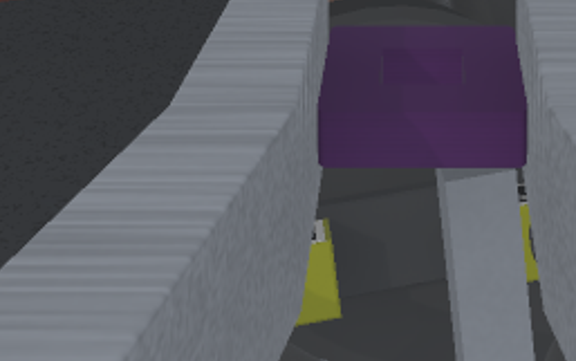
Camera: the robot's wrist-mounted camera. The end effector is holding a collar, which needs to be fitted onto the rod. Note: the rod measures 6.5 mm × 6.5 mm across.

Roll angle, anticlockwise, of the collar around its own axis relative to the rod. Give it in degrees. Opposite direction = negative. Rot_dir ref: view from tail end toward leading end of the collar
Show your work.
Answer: Across its leading end, its midline runs from [324, 120] to [520, 120]
Matched to the rod, that would run from [324, 127] to [517, 113]
So it's rolled about 9° clockwise
Answer: -9

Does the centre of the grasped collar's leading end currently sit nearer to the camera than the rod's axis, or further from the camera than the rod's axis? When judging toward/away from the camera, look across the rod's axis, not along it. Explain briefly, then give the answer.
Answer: Leading end at [422, 120], rod at [473, 158]
Gap along the axis ≈ 7.5 mm
Pushed straight on, it lands at [431, 200]
Its miss has a component of 37.2 px nearer to the camera
Scale that way ≈ 5.83 px/mm
Offset = 37.2 / 5.83 = 6.4 mm
Answer: Nearer

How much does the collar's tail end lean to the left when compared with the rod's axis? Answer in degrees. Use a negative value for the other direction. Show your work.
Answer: Leading end at [422, 120]
10 mm back along its center line: [422, 9]
If it were straight, that would be at [410, 10]
The difference has a component of 12.0 px to the right
At about 11.77 px/mm, that's 12.0 / 11.77 = 1.0 mm
Its tail end leans asin(1.0 / 10) = 6° that way, so its leading end points to the left
Answer: -6

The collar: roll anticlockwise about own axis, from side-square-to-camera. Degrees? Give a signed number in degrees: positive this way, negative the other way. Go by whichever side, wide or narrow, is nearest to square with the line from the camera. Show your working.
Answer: Across its leading end, its midline runs from [324, 120] to [520, 120]
Square to the camera, that would run from [324, 120] to [520, 120]
So it's rolled about 0°
Answer: 0

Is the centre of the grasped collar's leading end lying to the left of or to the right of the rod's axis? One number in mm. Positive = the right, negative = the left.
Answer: -4.2

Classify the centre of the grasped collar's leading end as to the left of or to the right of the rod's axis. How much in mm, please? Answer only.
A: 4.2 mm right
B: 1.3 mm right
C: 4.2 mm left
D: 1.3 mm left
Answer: C
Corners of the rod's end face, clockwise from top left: [433, 147], [500, 135], [515, 169], [445, 182]
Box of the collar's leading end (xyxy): [316, 76, 527, 170]
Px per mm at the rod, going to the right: 10.9
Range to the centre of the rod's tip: 12.6 cm
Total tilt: 6 degrees
